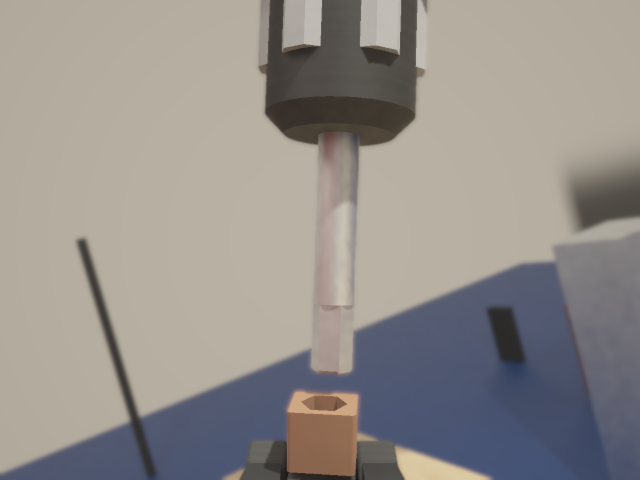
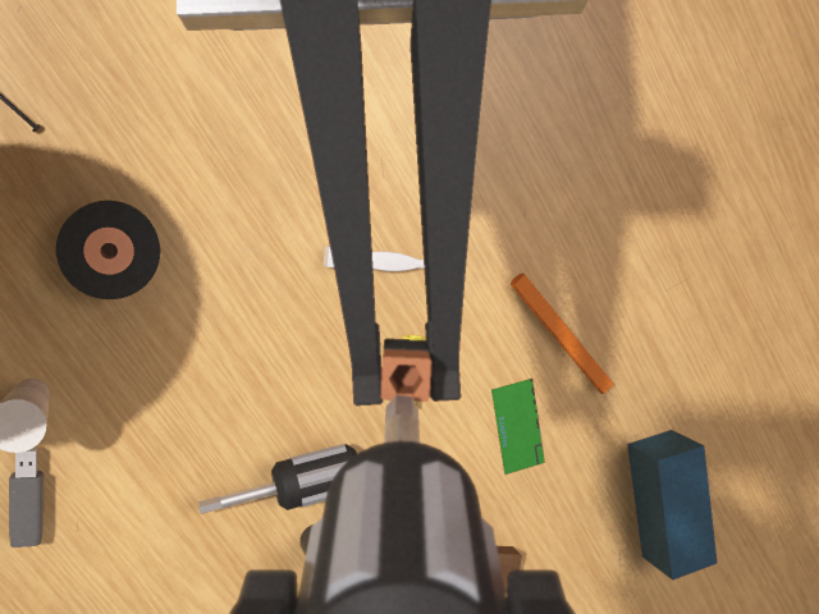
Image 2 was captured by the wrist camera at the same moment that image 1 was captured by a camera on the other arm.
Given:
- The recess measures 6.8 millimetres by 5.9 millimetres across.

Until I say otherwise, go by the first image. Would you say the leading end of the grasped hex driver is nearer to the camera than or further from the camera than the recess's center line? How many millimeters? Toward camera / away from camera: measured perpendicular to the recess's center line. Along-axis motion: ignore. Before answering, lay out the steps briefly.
The first image: tip at [331, 371], recess at [324, 402]
The second image: tip at [402, 407], recess at [405, 379]
Let g be the gap along the axis, d the offset away from the first image's camera, and s the offset to the right in the first image
s ≈ 0.9 mm
In the first image it looks 4.7 mm out along the axis: 0.94 g + 0.35 d = 4.7
In the second image it looks 5.4 mm out along the axis: 0.21 g + 0.98 d - 0.03 s = 5.4
Solving: g = 3.2 mm, d = 4.9 mm
Answer: Further, 4.9 mm
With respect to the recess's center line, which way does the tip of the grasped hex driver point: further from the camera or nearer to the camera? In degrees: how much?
Nearer, 9 deg
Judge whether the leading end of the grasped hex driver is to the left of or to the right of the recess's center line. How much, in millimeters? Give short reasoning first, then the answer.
Tip at [331, 371], recess at [324, 402]
Gap along the axis ≈ 3.1 mm
Pushed straight in, it lands at [330, 391]
Its miss has a component of 6.4 px to the right
Scale that way ≈ 6.81 px/mm
Offset = 6.4 / 6.81 = 0.9 mm
Answer: Right, 0.9 mm
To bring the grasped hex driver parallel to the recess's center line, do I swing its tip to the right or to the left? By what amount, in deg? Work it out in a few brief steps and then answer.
Tip at [331, 371]
50 mm back along its center line: [342, 43]
If it were straight, that would be at [338, 28]
The difference has a component of 5.0 px to the right
At about 6.77 px/mm, that's 5.0 / 6.77 = 0.7 mm
Its rear end leans asin(0.7 / 50) = 1° that way, so its tip points to the left
Answer: Right, 1 deg
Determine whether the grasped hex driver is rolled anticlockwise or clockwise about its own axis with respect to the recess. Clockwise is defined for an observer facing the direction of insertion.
Clockwise
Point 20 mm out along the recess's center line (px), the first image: [326, 264]
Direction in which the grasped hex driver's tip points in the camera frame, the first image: [-0.04, 1.00, -0.05]
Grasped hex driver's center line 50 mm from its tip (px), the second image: [402, 554]
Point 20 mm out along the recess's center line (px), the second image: [407, 403]
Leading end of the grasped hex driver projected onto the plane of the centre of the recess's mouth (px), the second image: [401, 404]
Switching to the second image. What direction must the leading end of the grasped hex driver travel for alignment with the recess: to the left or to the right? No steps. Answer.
Right
